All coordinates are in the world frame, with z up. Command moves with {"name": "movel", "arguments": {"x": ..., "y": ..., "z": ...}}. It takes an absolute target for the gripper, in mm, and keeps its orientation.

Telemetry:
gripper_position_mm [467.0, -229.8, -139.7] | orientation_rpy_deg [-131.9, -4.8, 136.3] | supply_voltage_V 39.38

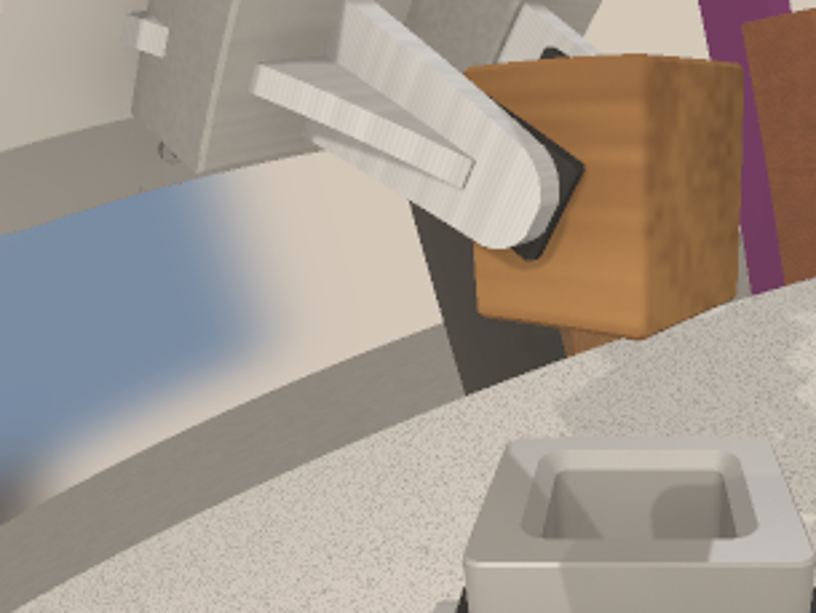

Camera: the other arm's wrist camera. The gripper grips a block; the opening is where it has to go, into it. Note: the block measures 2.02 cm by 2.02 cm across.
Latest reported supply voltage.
39.38 V
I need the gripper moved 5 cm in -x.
{"name": "movel", "arguments": {"x": 417.0, "y": -229.8, "z": -139.7}}
